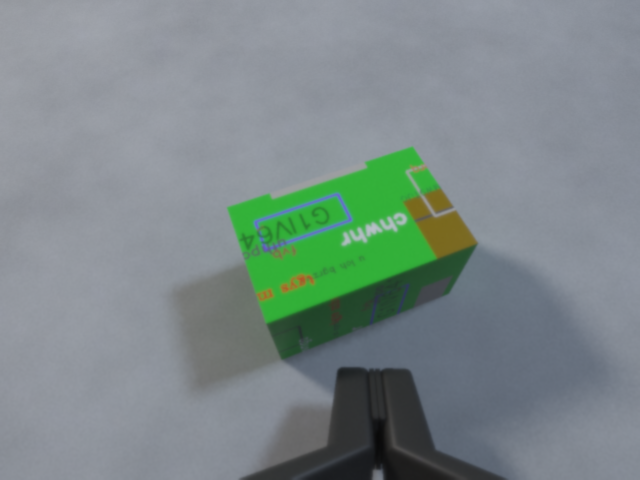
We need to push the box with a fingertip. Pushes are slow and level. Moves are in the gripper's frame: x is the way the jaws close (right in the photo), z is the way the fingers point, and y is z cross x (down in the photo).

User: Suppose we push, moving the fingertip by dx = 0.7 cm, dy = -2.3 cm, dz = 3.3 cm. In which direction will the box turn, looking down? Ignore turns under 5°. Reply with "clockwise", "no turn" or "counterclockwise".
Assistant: counterclockwise

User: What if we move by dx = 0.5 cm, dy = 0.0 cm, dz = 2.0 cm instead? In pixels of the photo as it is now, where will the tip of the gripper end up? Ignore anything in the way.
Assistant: (383, 348)

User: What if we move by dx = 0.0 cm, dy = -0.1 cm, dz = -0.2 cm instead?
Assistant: (374, 396)
